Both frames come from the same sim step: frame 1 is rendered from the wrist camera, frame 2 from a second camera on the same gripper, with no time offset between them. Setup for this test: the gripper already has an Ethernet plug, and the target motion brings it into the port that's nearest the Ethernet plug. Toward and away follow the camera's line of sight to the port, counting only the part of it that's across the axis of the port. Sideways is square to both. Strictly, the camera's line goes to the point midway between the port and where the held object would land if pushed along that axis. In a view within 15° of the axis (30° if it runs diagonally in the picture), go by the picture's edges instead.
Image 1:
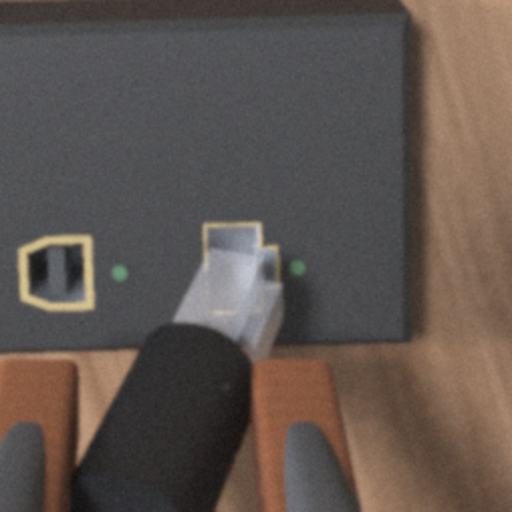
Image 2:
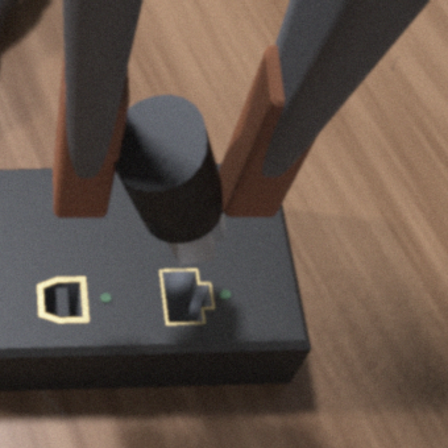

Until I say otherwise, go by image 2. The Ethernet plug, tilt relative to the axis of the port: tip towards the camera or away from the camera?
away
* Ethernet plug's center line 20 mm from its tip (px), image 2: [177, 191]
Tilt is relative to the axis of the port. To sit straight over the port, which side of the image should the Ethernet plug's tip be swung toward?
Left
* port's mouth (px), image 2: [182, 296]
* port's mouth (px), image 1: [233, 268]
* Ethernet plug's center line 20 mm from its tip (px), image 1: [185, 404]
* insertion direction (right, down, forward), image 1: [0.00, -0.15, 0.99]
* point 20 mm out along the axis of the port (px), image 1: [241, 337]
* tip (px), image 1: [238, 291]
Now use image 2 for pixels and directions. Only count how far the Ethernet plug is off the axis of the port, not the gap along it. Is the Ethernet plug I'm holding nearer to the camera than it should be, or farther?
It's farther than it should be.
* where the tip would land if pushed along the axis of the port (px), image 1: [232, 241]
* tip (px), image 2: [194, 232]
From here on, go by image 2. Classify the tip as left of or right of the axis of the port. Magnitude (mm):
1.4 mm left
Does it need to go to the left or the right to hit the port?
right
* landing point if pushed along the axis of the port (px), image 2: [179, 279]
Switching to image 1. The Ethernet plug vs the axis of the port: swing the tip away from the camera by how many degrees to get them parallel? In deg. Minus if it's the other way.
+12
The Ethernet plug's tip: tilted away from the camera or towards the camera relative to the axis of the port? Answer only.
towards
